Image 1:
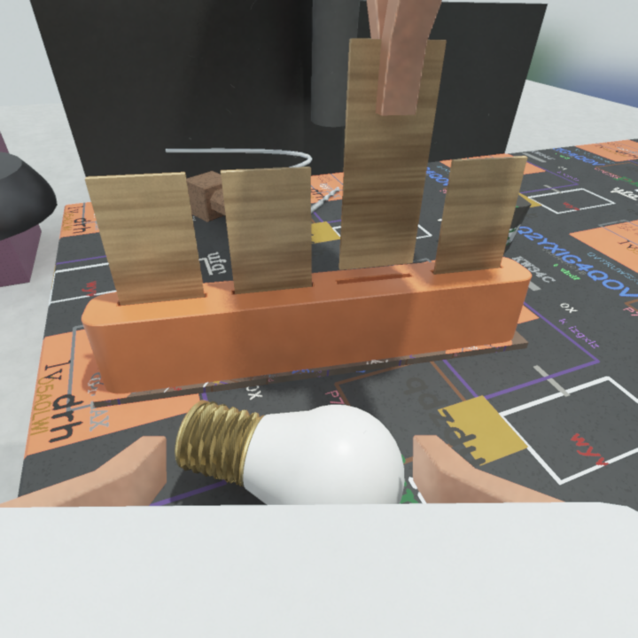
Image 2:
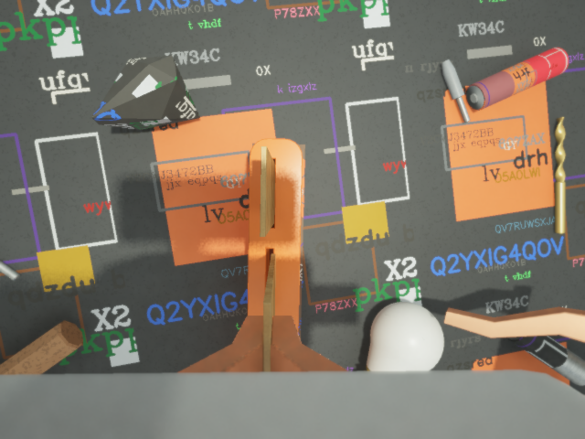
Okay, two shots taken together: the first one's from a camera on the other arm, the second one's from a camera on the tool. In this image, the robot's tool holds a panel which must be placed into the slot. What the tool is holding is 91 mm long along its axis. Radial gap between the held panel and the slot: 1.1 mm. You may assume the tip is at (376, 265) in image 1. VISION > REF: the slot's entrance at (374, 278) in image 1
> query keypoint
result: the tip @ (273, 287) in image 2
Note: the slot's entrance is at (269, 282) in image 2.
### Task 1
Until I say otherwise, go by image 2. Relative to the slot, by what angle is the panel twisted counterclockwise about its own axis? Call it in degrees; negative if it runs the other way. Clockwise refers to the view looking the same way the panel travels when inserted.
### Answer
1
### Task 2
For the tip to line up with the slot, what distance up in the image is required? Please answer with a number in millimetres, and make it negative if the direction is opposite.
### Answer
0.7
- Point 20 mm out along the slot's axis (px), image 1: (377, 240)
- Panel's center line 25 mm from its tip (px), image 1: (381, 215)
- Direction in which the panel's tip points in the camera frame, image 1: [-0.02, 0.83, 0.56]
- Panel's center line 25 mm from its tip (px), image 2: (272, 300)
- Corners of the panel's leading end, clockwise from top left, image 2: (271, 253), (275, 253), (275, 319), (271, 319)
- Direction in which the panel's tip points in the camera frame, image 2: [-0.03, -0.06, 1.00]
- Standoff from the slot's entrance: 8.0 mm
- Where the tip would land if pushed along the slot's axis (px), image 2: (274, 283)
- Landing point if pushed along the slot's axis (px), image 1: (374, 280)
